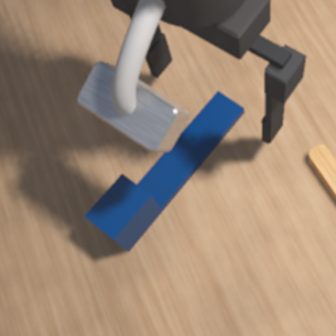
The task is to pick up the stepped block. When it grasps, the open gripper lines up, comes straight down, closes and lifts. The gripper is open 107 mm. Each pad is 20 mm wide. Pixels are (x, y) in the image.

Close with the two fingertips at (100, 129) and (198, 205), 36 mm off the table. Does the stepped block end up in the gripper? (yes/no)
no
